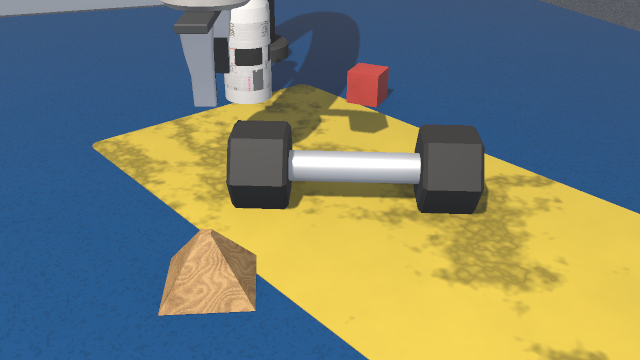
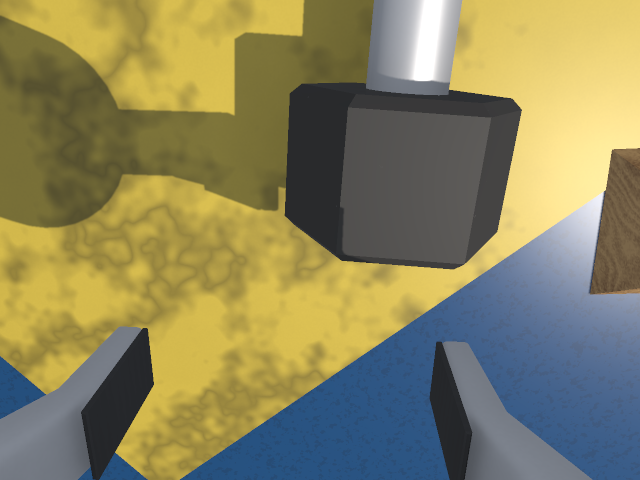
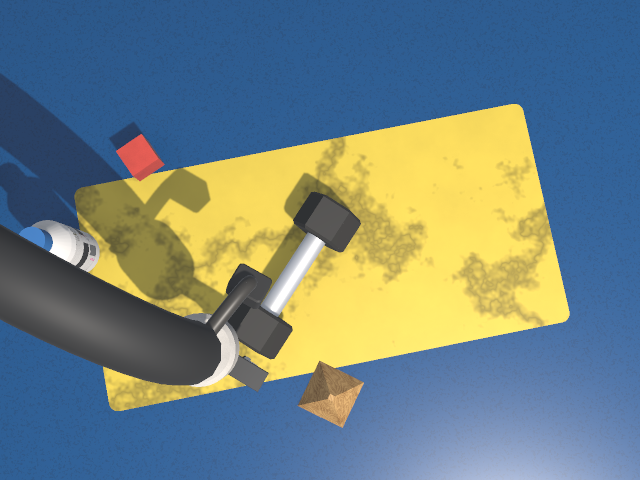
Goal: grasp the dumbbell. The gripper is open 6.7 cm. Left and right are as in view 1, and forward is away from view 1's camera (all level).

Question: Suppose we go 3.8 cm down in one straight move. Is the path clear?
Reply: Yes
